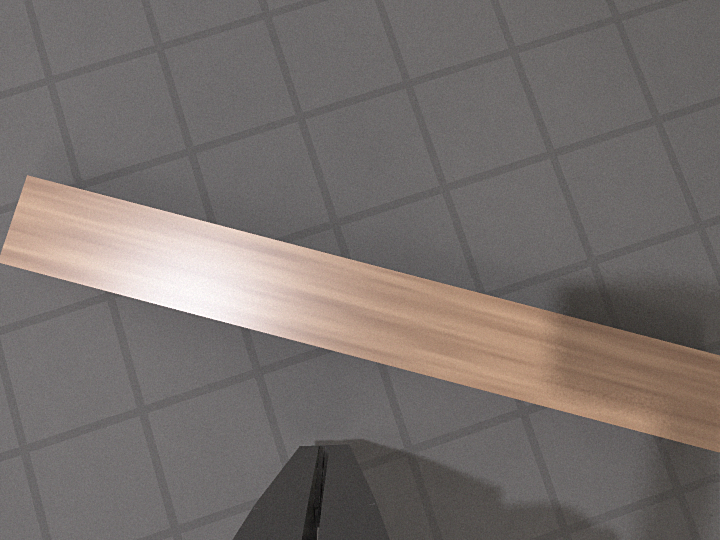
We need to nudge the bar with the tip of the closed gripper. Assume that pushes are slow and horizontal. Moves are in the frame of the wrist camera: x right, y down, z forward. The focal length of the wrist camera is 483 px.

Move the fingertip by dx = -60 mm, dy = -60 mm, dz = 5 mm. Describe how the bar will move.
It slides, and turns clockwise by about 10° (seen from above).

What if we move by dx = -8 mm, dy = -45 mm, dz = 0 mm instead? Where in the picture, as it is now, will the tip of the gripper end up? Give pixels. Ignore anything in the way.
[298, 294]

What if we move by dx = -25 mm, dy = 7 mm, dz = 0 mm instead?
[238, 477]

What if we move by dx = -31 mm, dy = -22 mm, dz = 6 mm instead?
[221, 371]

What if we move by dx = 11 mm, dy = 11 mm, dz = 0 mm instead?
[364, 493]

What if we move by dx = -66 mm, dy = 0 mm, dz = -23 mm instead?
[41, 489]
